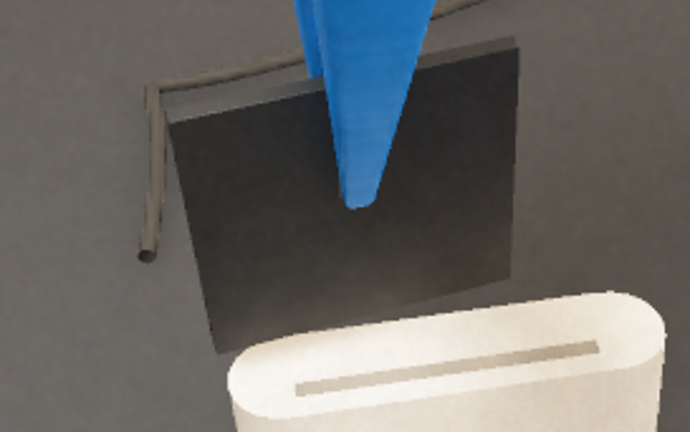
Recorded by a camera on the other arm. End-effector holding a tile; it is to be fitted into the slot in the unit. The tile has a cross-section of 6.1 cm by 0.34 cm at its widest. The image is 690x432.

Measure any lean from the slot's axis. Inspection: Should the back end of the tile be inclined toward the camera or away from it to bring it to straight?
The back end should be inclined 7° away from the camera.

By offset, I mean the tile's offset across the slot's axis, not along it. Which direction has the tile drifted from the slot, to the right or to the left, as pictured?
It has drifted to the left.

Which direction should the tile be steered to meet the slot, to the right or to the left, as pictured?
It should be steered to the right.

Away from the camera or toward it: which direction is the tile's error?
Away from the camera.

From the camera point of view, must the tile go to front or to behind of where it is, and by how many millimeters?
To front, 10.9 mm

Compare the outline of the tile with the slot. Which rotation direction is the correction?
Clockwise

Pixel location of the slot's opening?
(449, 367)

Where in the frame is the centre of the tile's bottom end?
(365, 310)

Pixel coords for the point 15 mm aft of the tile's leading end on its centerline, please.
(361, 258)

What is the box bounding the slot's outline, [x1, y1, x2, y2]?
[293, 339, 601, 397]

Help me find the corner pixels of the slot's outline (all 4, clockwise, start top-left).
(293, 383), (596, 339), (601, 352), (295, 397)

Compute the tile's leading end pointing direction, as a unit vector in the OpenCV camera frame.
[-0.04, 0.63, 0.78]

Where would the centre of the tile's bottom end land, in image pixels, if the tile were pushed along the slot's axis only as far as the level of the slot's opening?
(367, 336)
